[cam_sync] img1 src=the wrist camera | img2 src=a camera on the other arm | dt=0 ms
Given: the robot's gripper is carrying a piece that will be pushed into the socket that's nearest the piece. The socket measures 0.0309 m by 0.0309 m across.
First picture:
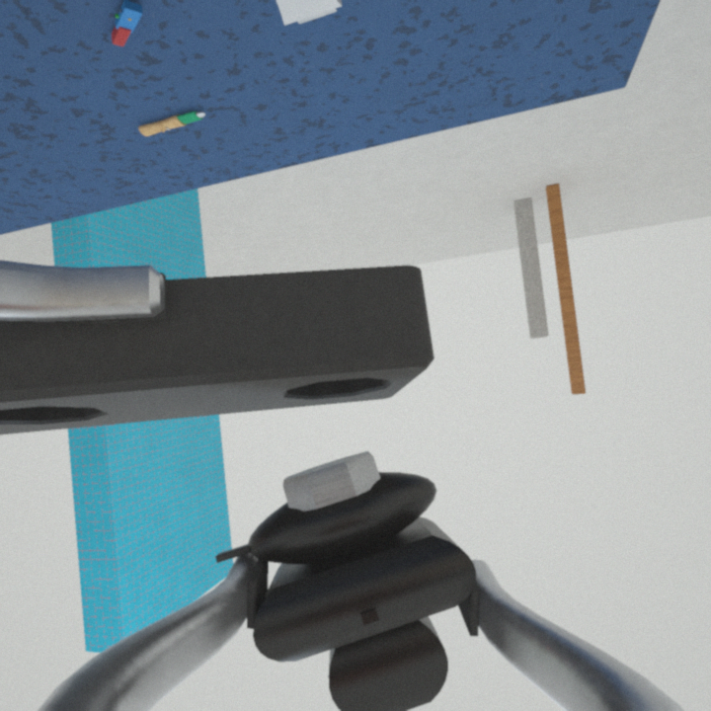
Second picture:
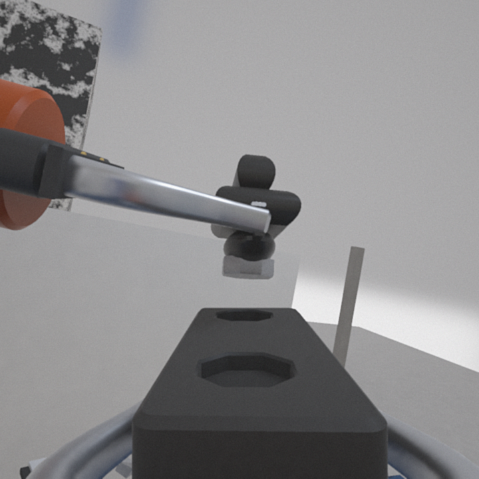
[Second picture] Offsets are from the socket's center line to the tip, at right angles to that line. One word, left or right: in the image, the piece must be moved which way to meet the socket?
left
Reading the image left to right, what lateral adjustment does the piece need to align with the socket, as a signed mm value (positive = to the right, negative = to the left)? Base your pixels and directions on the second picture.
-2 mm
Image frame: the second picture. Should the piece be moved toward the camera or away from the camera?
away from the camera
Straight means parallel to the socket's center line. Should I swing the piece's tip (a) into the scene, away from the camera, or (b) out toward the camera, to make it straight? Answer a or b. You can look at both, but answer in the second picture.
a
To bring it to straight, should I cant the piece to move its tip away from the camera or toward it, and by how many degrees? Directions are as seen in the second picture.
Tip away from the camera, 12°
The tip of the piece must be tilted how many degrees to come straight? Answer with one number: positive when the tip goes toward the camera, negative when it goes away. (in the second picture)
-12°
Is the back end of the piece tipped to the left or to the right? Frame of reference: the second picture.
right
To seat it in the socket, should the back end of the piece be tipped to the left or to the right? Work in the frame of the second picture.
left
